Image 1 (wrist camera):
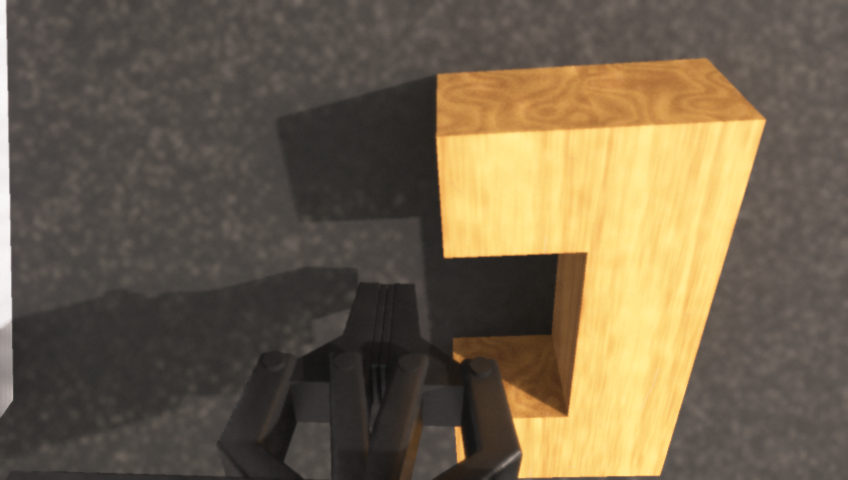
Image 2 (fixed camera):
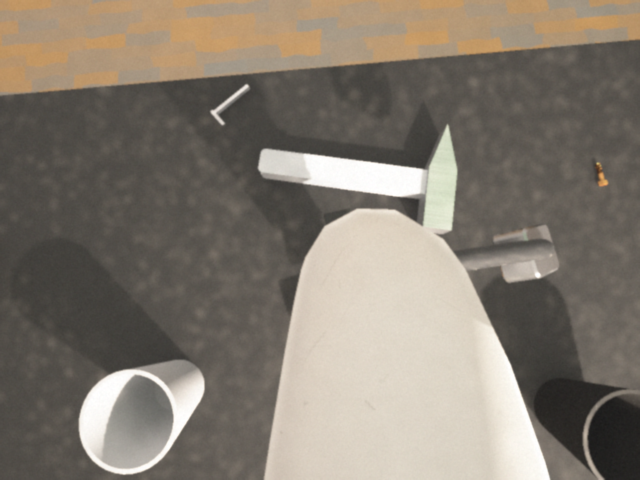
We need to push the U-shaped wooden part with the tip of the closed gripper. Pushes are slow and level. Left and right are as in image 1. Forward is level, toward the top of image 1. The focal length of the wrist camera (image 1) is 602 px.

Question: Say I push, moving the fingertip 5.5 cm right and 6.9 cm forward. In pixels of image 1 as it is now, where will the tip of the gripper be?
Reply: (666, 41)

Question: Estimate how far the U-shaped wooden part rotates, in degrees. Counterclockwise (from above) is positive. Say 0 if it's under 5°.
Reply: -38
